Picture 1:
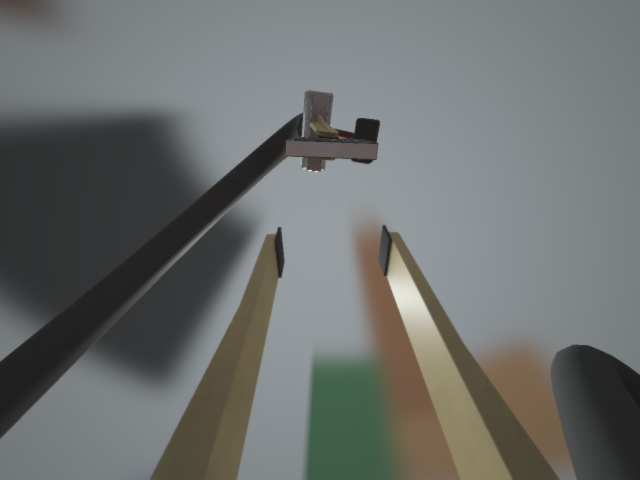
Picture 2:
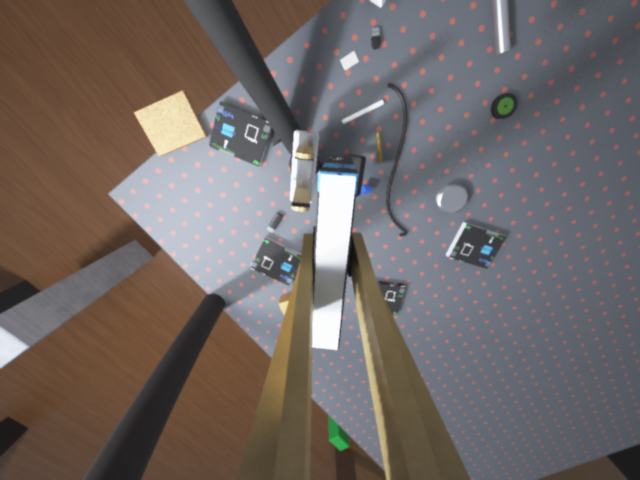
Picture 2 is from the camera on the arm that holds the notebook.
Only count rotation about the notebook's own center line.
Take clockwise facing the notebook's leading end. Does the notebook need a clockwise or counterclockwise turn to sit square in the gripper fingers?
Clockwise
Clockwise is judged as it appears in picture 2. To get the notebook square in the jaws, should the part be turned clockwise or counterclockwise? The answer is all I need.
Counterclockwise
